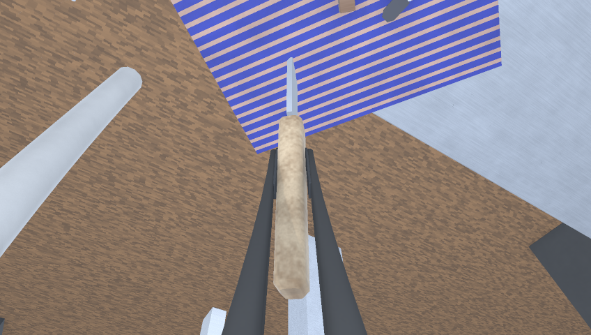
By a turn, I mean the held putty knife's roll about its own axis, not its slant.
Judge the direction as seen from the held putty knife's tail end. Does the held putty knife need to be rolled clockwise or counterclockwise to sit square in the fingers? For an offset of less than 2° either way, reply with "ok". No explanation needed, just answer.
Clockwise

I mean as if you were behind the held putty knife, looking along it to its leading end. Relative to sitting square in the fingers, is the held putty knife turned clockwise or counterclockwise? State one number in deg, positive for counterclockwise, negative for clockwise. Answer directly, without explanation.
+9
